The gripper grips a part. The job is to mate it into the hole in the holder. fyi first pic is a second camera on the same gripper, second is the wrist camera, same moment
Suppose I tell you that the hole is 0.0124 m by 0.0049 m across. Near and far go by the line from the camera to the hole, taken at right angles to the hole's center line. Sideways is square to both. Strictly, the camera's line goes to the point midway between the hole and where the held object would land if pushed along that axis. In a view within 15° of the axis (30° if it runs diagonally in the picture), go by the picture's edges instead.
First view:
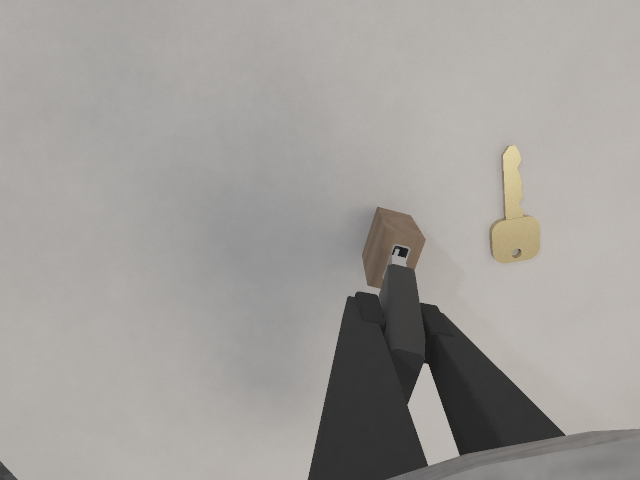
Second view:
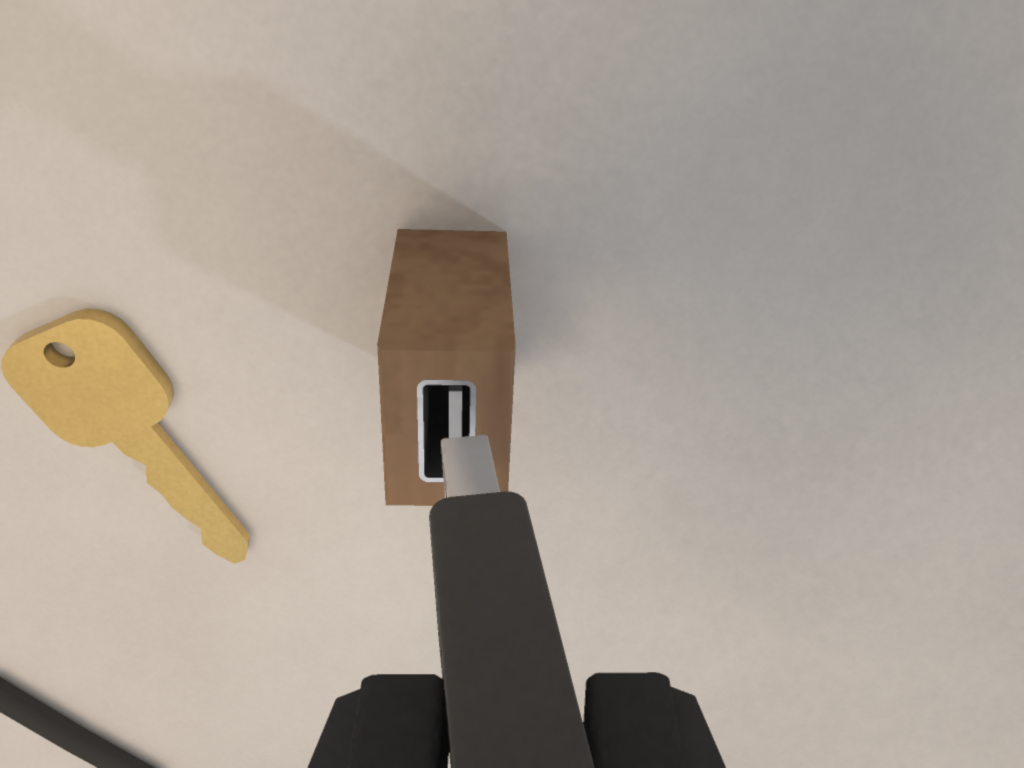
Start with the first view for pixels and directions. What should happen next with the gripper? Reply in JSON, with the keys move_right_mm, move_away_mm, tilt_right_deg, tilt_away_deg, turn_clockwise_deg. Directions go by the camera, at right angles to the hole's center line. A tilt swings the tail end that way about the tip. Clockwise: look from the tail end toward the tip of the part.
{"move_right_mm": 1.8, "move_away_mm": 1.3, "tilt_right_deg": 7, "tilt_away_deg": 0, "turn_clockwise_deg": 3}
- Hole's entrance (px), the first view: (396, 263)
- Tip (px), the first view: (393, 272)
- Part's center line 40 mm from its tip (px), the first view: (397, 350)
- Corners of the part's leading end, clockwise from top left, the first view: (391, 254), (405, 257), (395, 290), (381, 286)
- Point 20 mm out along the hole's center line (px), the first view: (406, 290)
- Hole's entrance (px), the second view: (446, 432)
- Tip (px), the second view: (466, 486)
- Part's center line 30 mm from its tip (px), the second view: (509, 746)
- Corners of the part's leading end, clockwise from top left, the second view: (440, 437), (487, 433), (490, 531), (446, 535)
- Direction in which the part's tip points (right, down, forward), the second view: [-0.14, -0.50, 0.86]
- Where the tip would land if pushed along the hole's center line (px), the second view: (467, 433)
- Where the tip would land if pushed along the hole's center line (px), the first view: (390, 261)
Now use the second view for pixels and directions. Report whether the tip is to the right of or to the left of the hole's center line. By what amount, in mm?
Right, 2.2 mm
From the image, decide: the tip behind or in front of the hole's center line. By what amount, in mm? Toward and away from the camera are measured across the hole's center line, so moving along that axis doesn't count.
0.0 mm
